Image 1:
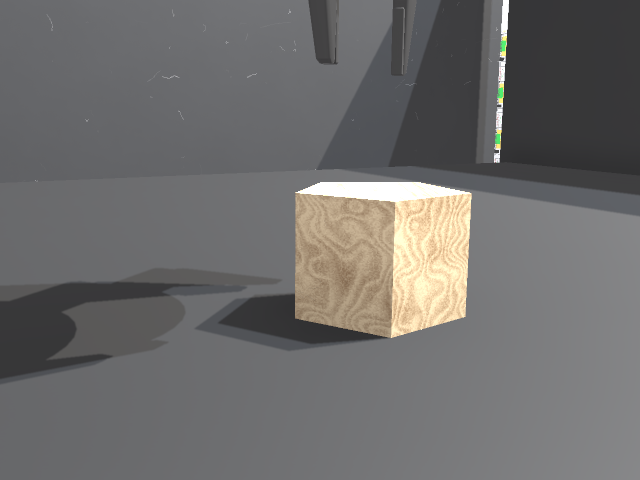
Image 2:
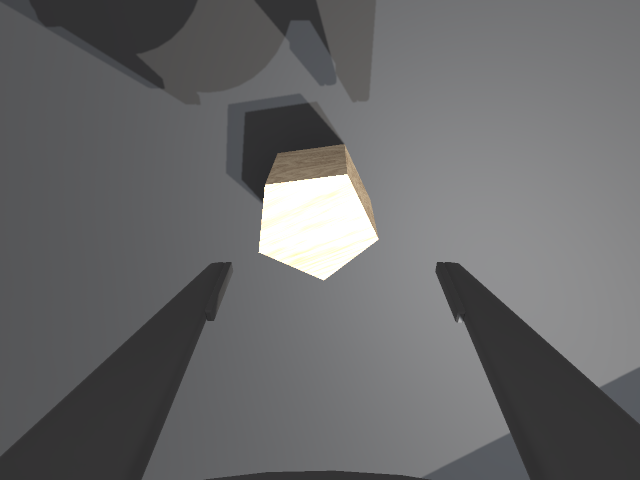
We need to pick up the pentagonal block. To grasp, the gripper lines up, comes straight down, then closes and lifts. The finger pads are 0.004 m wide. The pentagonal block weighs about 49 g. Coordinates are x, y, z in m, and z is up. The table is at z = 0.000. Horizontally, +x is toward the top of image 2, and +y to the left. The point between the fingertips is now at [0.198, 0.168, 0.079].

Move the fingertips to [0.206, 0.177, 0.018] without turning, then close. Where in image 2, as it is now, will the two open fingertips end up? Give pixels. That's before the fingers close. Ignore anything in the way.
[242, 176] and [388, 174]

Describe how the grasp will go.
It's held firmly, and lifts cleanly.

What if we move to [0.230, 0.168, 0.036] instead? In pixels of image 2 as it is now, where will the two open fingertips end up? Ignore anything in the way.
[247, 137] and [423, 135]

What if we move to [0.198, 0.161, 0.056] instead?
[262, 233] and [438, 232]

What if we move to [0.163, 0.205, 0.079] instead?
[151, 335] and [323, 337]

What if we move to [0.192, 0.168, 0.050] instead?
[250, 238] and [416, 237]
